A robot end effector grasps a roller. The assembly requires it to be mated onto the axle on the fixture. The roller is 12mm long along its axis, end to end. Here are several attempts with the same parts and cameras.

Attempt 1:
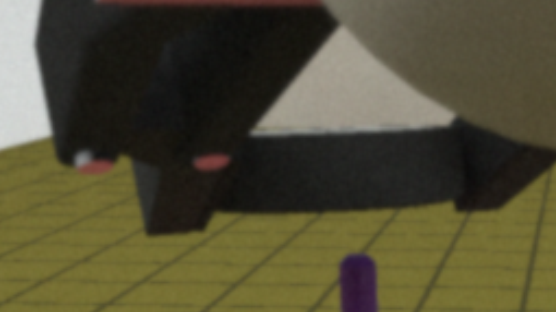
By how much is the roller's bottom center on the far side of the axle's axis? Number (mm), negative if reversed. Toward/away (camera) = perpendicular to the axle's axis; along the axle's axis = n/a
-0.5
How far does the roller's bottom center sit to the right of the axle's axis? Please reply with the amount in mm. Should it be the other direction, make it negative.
-3.7

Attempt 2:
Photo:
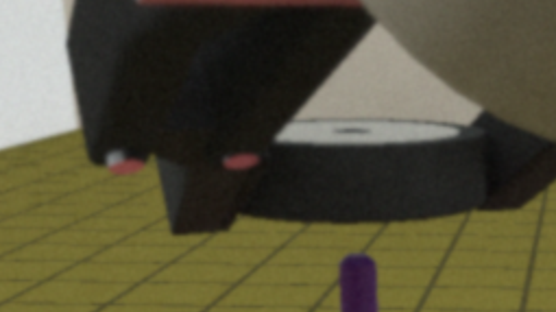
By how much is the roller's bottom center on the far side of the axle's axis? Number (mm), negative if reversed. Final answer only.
0.0
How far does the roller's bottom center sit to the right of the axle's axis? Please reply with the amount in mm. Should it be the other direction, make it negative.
0.0

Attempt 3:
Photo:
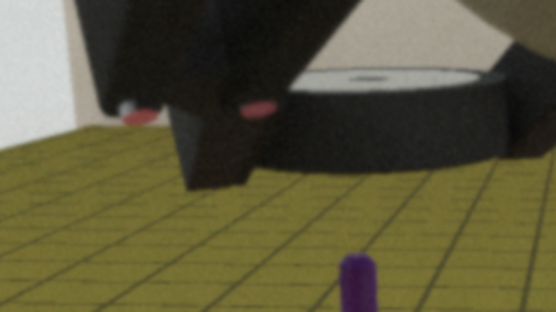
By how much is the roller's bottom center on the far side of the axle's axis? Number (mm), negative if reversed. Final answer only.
-4.9
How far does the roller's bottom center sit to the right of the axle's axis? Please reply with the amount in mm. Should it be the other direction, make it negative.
3.4

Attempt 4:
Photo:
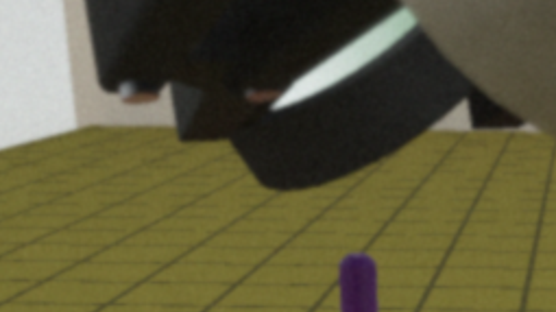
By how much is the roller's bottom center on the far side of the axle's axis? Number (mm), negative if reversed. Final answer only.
-11.4
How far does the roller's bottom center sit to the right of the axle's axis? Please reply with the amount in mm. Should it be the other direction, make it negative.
4.3

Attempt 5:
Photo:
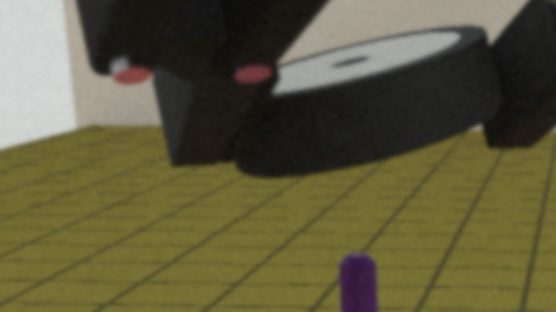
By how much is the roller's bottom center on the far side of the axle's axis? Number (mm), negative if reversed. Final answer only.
-6.8
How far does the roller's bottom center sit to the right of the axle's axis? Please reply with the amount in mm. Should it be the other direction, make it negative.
3.1

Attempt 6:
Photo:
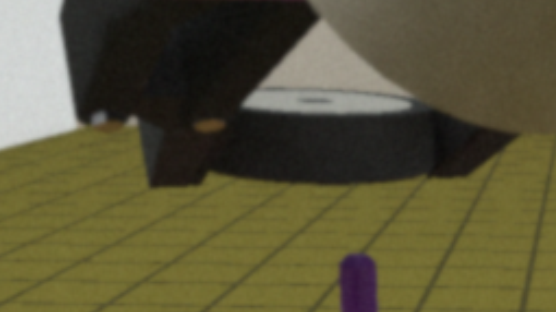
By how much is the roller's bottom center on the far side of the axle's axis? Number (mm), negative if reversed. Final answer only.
29.3
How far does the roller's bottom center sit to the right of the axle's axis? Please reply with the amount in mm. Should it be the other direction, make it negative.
-6.7

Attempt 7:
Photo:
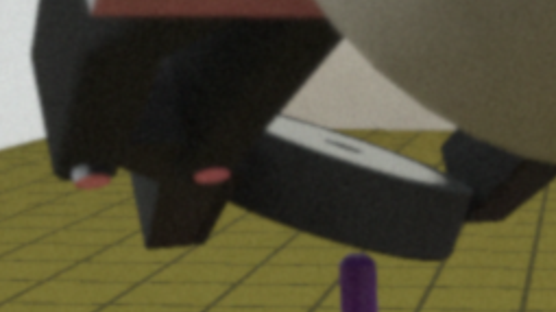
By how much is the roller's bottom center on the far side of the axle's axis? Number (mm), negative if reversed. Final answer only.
-5.6
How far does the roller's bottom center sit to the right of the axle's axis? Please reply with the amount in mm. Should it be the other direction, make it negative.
-5.5

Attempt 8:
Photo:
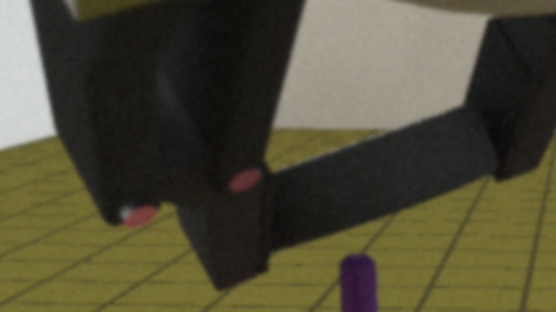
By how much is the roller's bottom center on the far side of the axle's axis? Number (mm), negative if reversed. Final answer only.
1.9
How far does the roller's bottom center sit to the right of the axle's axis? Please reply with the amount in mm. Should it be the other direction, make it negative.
3.9
